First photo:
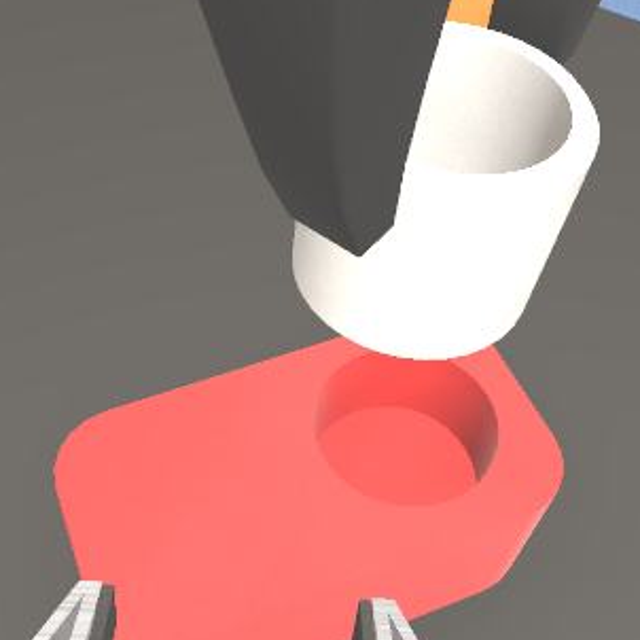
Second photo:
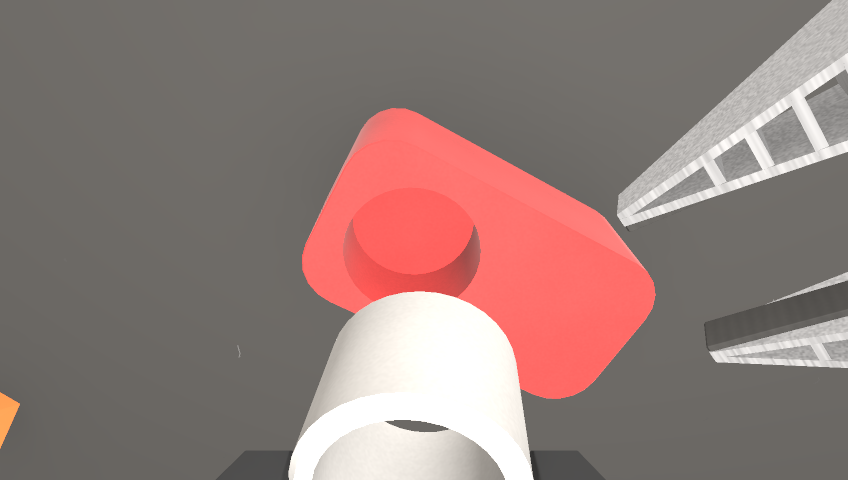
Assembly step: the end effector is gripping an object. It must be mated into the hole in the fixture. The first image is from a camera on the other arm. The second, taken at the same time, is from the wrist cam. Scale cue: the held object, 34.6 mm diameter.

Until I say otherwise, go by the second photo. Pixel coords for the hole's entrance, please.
(411, 253)
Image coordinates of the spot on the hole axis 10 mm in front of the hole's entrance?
(411, 271)
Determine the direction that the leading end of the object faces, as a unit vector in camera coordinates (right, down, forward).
[0.06, -0.39, 0.92]
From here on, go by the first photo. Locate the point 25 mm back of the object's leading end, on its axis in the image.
(450, 122)
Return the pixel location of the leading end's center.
(410, 265)
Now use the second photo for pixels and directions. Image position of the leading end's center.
(422, 373)
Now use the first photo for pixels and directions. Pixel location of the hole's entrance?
(405, 422)
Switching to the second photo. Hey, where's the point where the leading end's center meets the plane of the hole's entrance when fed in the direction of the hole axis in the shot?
(423, 268)
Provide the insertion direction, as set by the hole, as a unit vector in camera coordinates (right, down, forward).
[0.00, -0.41, 0.91]
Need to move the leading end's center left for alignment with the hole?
Yes
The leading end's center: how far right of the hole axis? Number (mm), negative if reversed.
3
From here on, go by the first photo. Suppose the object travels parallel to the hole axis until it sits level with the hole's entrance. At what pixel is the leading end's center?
(378, 420)
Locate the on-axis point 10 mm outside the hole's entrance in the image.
(413, 393)
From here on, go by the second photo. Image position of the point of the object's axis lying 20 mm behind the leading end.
(414, 453)
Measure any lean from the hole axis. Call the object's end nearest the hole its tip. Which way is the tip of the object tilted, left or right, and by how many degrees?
Right, 4 degrees
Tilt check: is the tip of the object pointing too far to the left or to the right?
right
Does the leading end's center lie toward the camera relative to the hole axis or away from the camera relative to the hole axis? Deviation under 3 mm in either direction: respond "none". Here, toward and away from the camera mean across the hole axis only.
Away
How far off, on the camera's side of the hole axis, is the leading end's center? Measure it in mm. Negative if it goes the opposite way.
-4
